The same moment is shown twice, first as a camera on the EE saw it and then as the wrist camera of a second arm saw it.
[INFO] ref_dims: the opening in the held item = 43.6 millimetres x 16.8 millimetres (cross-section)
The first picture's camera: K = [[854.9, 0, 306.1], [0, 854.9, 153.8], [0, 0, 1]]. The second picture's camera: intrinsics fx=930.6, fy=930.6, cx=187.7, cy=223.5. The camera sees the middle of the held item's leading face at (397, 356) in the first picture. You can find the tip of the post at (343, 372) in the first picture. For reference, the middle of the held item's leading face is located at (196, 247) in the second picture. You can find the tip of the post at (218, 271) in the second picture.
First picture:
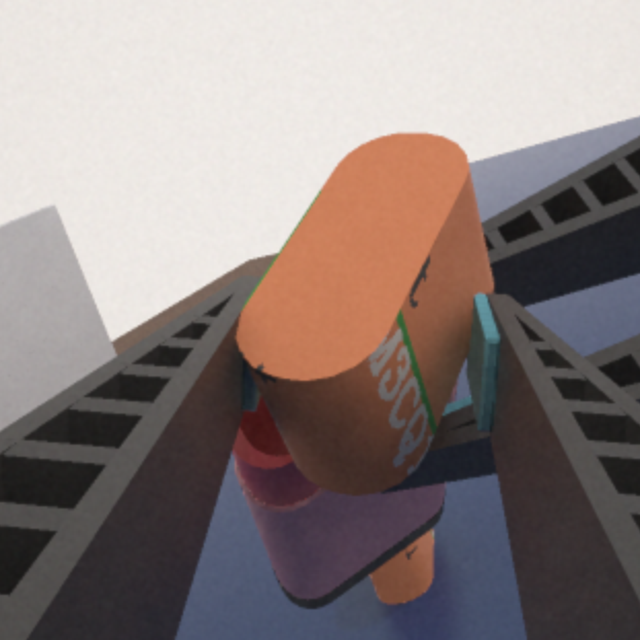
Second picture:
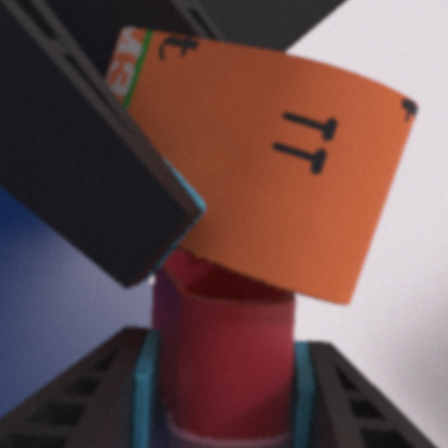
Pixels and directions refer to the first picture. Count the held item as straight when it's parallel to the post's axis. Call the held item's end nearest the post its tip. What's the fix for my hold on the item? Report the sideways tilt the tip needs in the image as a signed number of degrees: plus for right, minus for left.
-11°

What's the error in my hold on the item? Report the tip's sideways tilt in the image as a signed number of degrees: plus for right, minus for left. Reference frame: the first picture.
11°

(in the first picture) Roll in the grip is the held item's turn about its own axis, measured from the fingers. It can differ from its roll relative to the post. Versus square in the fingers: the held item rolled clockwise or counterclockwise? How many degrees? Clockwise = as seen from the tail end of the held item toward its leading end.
clockwise, 22 degrees

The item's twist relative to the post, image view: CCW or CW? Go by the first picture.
CCW

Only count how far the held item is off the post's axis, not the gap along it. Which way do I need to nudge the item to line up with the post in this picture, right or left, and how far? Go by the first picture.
Left, 9 mm

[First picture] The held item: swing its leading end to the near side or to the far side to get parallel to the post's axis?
far side

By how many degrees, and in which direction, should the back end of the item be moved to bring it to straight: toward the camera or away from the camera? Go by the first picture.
13°, toward the camera

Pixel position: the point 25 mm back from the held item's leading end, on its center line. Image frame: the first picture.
(360, 242)

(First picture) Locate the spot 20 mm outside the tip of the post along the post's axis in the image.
(336, 309)

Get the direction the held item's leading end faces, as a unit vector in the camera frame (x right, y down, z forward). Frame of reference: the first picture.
[0.27, 0.77, 0.58]

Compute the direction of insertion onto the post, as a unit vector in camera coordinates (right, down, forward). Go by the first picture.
[0.08, 0.64, 0.76]

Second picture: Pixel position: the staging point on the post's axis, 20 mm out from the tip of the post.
(225, 133)

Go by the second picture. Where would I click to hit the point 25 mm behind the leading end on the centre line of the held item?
(256, 71)

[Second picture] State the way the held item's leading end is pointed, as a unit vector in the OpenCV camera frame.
[-0.32, 0.95, 0.05]

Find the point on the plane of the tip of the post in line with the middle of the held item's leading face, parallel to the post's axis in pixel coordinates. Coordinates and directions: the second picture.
(194, 281)

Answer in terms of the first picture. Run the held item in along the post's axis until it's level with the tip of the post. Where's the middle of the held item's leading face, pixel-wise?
(397, 370)

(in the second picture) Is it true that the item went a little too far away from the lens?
No

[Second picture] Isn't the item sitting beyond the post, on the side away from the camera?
No
